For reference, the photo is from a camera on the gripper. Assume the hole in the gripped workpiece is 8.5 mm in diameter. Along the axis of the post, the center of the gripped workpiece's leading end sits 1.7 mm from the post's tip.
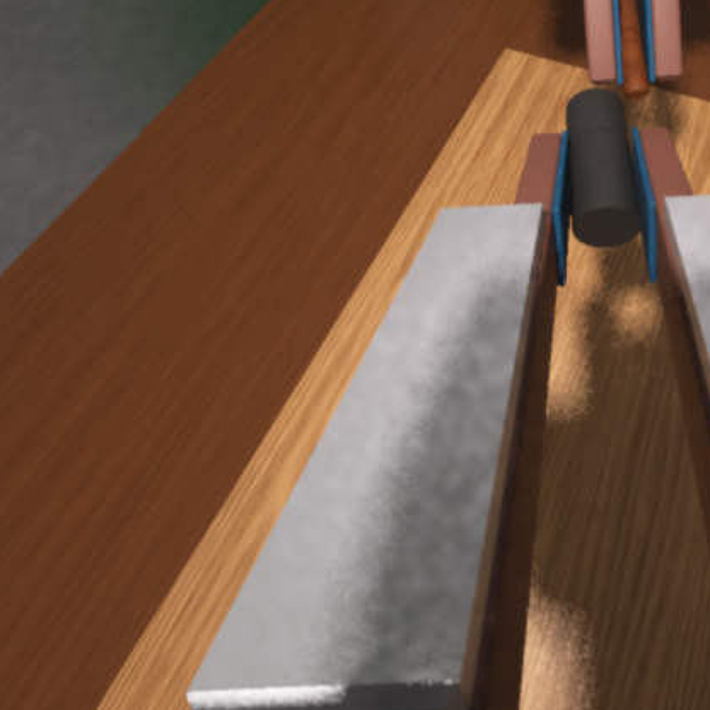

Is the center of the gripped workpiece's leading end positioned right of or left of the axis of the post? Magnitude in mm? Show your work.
Leading end at (594, 109), post at (636, 95)
Gap along the axis ≈ 1.7 mm
Pushed straight on, it lands at (594, 104)
Its miss has a component of 43.1 px left
Scale that way ≈ 3.39 px/mm
Offset = 43.1 / 3.39 = 12.7 mm
Answer: 12.7 mm left
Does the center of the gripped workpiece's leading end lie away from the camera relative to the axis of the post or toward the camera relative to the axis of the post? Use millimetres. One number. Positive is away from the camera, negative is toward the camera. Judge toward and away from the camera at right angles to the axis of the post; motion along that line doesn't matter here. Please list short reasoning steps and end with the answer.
Leading end at (594, 109), post at (636, 95)
Gap along the axis ≈ 1.7 mm
Pushed straight on, it lands at (594, 104)
Its miss has a component of 5.0 px away from the camera
Scale that way ≈ 2.04 px/mm
Offset = 5.0 / 2.04 = 2.5 mm
Answer: 2.5
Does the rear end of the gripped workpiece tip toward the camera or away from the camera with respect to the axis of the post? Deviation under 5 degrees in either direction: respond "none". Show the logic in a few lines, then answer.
If it were straight, the gripped workpiece would be seen about 54° from end-on
It's seen about 44° from end-on
Its rear end leans 54 - 44 = 10° toward the camera, so its leading end points away from the camera
Answer: toward
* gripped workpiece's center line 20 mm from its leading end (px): (600, 160)
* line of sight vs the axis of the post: 53 degrees
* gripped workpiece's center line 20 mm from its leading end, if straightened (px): (599, 168)
